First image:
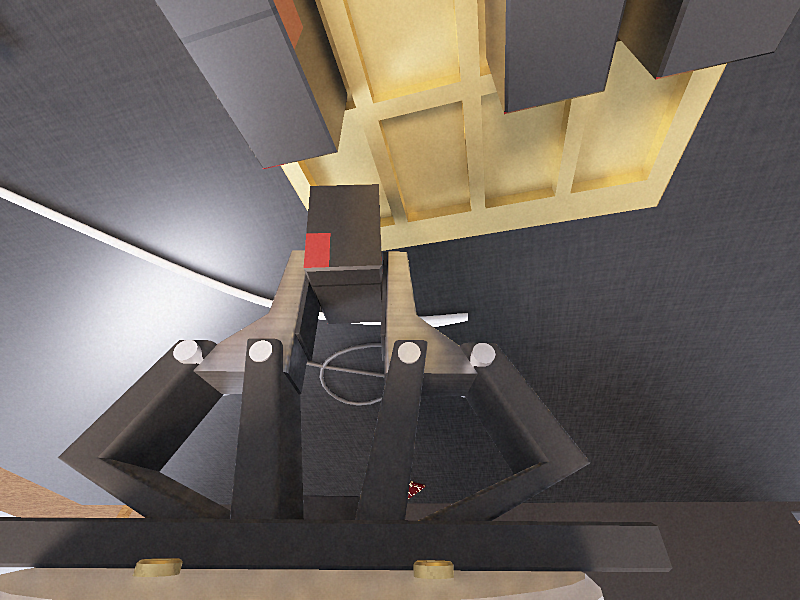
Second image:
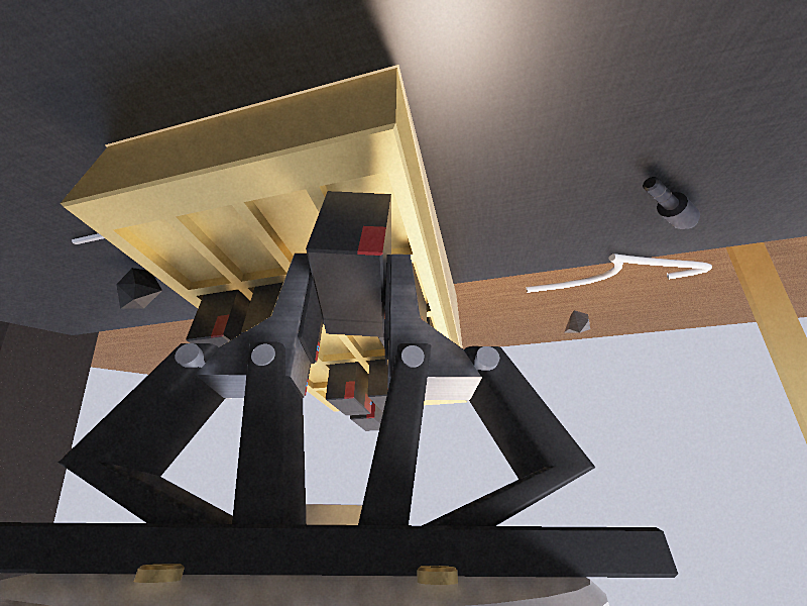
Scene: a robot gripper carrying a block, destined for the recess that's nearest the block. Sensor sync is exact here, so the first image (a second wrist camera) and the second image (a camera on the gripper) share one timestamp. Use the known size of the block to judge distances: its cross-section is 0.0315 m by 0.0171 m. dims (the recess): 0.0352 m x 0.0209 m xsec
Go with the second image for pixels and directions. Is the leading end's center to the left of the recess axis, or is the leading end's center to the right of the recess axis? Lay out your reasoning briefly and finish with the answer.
Leading end at (363, 238), recess at (371, 223)
Gap along the axis ≈ 10.6 mm
Pushed straight in, it lands at (365, 214)
Its miss has a component of 6.3 px to the left
Scale that way ≈ 3.1 px/mm
Offset = 6.3 / 3.1 = 2.0 mm
Answer: left
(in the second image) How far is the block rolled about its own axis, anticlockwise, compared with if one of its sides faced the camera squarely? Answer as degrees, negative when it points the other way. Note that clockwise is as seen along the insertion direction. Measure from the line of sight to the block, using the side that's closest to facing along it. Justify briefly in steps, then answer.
Across its leading end, its midline runs from (337, 237) to (389, 239)
Square to the camera, that would run from (337, 232) to (389, 244)
So it's rolled about 13° anticlockwise
Answer: 13
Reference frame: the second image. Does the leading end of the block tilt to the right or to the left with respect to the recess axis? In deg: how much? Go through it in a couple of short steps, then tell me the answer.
Leading end at (363, 238)
20 mm back along its center line: (353, 285)
If it were straight, that would be at (358, 292)
The difference has a component of 5.5 px to the left
At about 3.78 px/mm, that's 5.5 / 3.78 = 1.5 mm
Its back end leans asin(1.5 / 20) = 4° that way, so its leading end points to the right
Answer: right, 4°
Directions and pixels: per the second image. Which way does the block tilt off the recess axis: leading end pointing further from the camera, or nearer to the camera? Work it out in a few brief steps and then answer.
Leading end at (363, 238)
20 mm back along its center line: (353, 285)
If it were straight, that would be at (358, 292)
The difference has a component of 5.4 px nearer to the camera
At about 2.21 px/mm, that's 5.4 / 2.21 = 2.4 mm
Its back end leans asin(2.4 / 20) = 7° that way, so its leading end points further from the camera
Answer: further
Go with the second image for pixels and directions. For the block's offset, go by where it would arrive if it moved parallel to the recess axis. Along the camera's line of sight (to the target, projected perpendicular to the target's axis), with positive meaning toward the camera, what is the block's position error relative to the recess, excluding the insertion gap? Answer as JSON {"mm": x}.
{"mm": 3.8}
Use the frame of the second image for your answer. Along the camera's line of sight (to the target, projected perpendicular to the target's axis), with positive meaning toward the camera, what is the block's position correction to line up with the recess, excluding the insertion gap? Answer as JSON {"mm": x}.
{"mm": -3.8}
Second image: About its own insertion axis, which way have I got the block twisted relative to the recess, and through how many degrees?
Clockwise, through 14 degrees.
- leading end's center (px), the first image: (351, 223)
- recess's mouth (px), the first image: (347, 188)
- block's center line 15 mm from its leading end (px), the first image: (350, 267)
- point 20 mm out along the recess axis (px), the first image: (341, 237)
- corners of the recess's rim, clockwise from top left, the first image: (286, 142), (361, 124), (395, 224), (337, 234)
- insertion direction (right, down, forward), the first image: [0.01, -0.83, 0.56]
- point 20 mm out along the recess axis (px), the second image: (367, 271)
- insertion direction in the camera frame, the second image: [0.01, -0.83, 0.56]
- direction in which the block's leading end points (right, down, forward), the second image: [0.06, -0.74, 0.67]
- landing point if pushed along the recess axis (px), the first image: (353, 199)
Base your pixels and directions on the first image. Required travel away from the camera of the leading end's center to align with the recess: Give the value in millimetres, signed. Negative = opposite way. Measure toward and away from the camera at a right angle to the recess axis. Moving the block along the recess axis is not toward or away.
-3.6
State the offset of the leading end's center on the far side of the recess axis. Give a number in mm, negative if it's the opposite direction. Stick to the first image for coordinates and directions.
3.6
